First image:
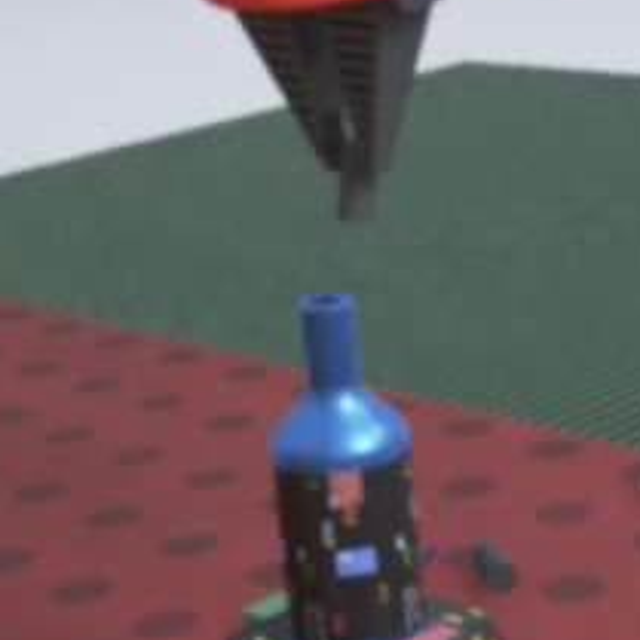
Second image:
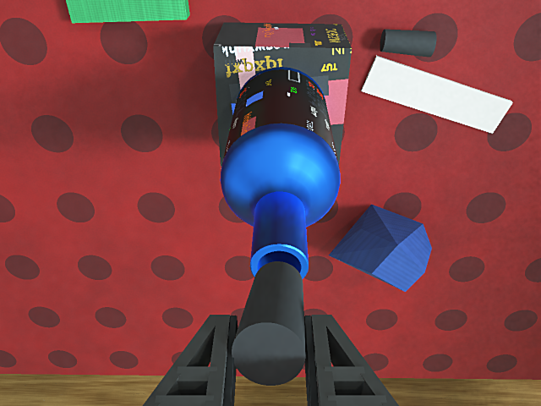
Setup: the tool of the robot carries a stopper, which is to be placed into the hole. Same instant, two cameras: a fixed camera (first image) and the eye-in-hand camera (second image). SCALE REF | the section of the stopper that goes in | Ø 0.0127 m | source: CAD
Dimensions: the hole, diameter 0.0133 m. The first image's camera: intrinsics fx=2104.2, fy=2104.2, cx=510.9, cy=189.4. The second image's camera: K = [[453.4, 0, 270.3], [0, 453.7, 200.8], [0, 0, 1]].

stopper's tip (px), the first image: (354, 222)
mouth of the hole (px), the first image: (324, 301)
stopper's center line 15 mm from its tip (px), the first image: (358, 177)
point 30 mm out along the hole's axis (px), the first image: (315, 213)
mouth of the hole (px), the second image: (279, 267)
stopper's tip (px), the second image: (278, 283)
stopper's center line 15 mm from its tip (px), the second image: (273, 318)
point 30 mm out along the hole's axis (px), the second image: (278, 351)
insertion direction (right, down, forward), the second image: [0.02, -0.57, 0.82]
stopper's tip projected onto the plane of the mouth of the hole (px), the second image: (279, 224)
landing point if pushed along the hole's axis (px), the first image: (361, 289)
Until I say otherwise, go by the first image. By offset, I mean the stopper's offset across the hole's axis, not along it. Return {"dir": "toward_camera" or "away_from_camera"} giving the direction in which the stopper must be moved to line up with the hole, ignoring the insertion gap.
{"dir": "toward_camera"}
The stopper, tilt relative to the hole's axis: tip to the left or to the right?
left
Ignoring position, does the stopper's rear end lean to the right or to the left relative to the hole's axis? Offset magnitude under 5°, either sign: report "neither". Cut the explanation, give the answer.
right
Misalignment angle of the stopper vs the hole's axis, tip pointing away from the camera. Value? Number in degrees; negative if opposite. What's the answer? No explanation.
-13.7
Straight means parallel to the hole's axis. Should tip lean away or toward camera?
away
